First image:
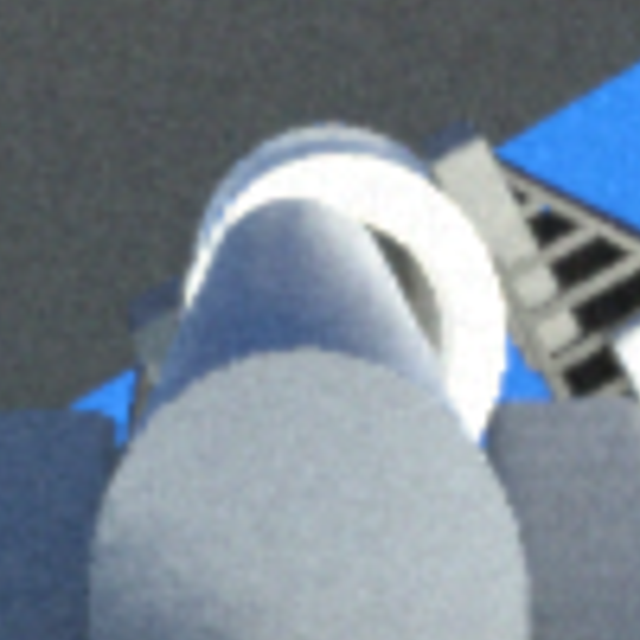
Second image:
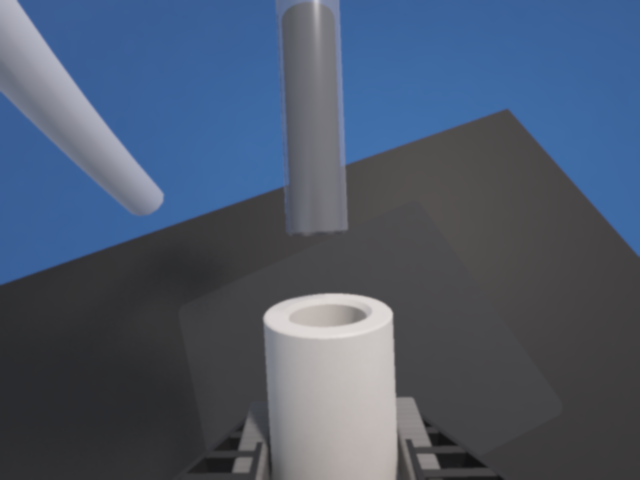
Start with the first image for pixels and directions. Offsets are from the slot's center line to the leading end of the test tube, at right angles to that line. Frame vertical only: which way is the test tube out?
Toward the top
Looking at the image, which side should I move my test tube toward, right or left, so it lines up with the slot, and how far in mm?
Right, 4.6 mm
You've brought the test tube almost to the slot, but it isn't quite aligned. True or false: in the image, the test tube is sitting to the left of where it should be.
True
